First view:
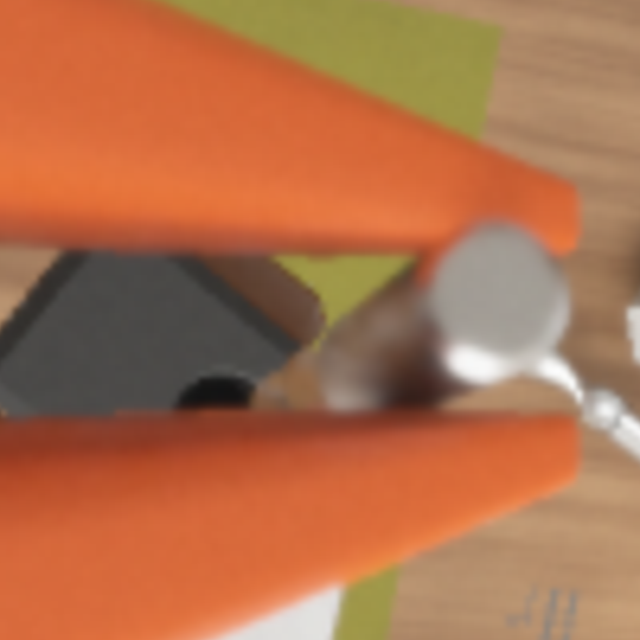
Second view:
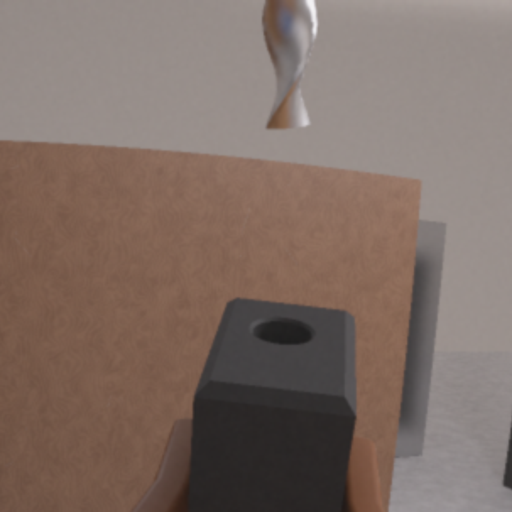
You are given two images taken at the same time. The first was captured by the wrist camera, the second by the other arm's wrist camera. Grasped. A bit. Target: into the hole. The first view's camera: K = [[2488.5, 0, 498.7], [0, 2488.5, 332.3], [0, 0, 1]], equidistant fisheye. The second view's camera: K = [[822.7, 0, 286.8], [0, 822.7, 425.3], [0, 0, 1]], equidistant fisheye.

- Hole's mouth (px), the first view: (222, 425)
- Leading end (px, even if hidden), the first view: (288, 420)
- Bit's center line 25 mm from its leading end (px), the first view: (343, 387)
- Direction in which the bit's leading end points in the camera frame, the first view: [-0.20, 0.11, 0.97]
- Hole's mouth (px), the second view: (282, 330)
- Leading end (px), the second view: (287, 125)
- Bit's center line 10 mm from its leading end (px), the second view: (288, 42)
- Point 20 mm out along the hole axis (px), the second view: (299, 178)
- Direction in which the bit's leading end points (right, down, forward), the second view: [-0.01, 0.82, 0.57]
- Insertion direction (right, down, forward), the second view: [-0.10, 0.86, 0.51]
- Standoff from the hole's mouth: 26 mm
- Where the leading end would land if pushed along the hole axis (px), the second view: (267, 327)
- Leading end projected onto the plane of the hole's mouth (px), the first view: (244, 408)
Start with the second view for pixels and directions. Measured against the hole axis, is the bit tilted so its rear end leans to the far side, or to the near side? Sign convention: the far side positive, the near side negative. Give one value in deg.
-3.9
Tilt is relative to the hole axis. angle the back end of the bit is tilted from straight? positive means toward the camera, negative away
+3.9°
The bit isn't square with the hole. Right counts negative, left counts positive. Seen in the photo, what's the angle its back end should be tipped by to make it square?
-4.8°
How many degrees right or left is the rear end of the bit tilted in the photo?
4.8° left.
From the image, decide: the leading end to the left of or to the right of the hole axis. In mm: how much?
2 mm left
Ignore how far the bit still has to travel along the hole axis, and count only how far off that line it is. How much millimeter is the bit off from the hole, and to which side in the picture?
2 mm to the left
